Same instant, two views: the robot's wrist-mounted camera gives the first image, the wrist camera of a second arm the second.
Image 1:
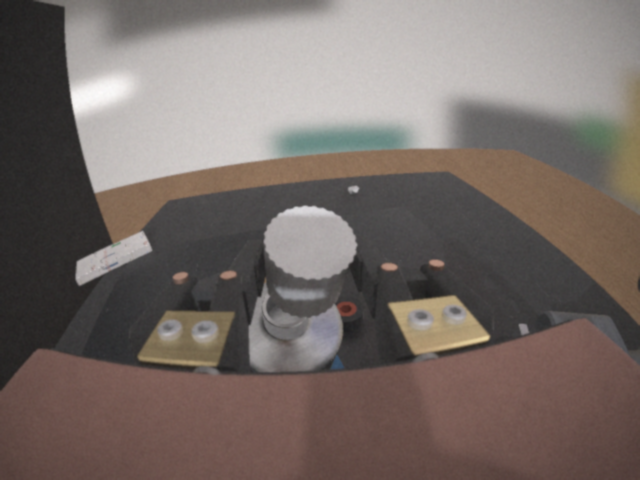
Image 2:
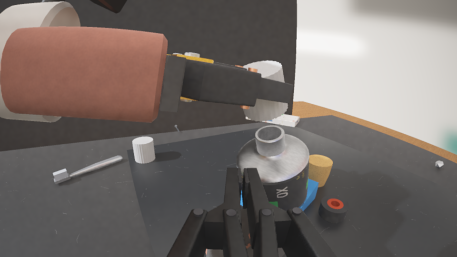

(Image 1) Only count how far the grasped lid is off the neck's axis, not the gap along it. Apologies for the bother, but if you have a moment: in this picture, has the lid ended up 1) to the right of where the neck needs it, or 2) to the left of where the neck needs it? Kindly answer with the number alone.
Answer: 1
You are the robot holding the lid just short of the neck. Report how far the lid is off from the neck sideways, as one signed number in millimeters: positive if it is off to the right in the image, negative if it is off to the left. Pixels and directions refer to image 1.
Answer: +8.6 mm
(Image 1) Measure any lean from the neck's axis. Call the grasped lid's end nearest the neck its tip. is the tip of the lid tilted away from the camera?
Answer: yes
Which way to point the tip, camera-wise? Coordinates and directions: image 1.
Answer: Toward the camera.
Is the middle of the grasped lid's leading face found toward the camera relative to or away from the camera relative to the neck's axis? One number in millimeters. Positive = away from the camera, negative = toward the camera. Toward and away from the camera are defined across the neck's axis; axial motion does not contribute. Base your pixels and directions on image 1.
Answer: -4.5
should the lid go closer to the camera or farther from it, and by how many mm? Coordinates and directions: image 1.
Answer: farther from the camera, 4.5 mm
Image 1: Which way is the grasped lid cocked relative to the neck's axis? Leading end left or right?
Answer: Left
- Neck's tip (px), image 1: (285, 306)
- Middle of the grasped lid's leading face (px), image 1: (303, 283)
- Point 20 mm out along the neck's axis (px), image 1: (284, 285)
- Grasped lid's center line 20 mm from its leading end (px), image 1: (307, 257)
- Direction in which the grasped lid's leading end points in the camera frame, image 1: [-0.13, 0.62, 0.77]
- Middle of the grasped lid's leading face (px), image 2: (265, 108)
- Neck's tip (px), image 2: (269, 133)
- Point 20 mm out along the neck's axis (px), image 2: (266, 112)
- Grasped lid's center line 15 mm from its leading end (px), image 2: (262, 90)
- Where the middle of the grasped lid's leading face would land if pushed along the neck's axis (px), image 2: (270, 139)
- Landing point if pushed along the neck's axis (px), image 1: (301, 313)
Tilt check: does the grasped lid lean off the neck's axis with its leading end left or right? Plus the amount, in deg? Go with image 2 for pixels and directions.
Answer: Right, 2°
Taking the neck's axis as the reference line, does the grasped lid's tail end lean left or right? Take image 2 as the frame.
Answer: Left
